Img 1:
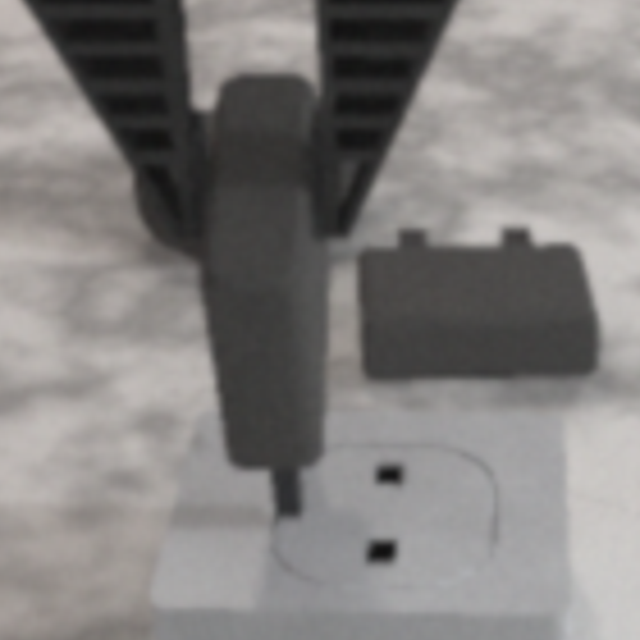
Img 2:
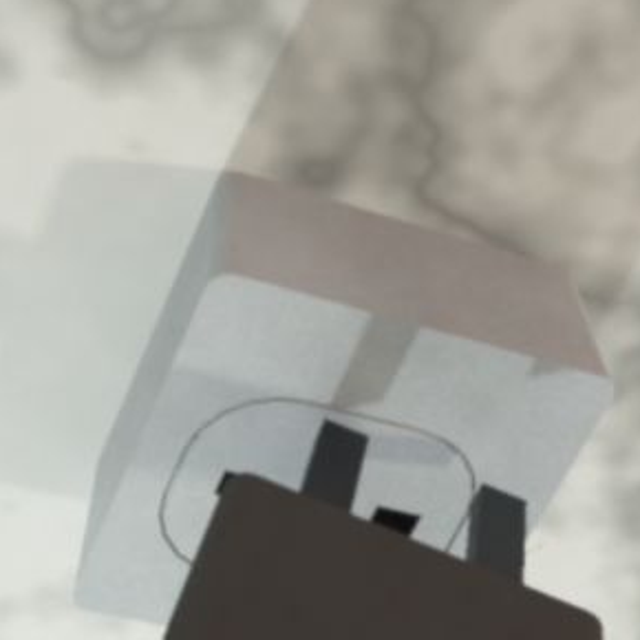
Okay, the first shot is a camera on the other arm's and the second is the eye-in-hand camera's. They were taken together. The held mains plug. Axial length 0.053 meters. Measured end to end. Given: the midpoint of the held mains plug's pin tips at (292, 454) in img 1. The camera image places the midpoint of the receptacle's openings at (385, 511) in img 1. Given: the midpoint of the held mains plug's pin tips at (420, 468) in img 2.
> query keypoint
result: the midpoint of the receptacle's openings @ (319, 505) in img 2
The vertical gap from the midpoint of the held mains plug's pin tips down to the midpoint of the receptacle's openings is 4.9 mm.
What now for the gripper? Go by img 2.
Swing the held mains plug's back end 13° right and 8° away from the camera, pivoting on its tip. Twist it 2° clockwise, as seen from its back end. Shift the held mains plug 13.8 mm left and 9.5 mm away from the camera. Then push it straight in.
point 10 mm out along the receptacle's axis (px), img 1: (384, 454)
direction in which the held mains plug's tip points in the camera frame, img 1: [0.01, 0.63, 0.77]
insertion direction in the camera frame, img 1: [-0.01, 0.81, 0.59]
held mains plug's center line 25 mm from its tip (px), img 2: (394, 622)
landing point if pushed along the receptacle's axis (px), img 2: (416, 439)
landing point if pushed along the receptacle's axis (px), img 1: (294, 481)
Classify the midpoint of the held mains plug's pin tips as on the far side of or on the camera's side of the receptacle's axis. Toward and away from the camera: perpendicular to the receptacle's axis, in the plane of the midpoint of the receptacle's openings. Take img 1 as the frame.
far side
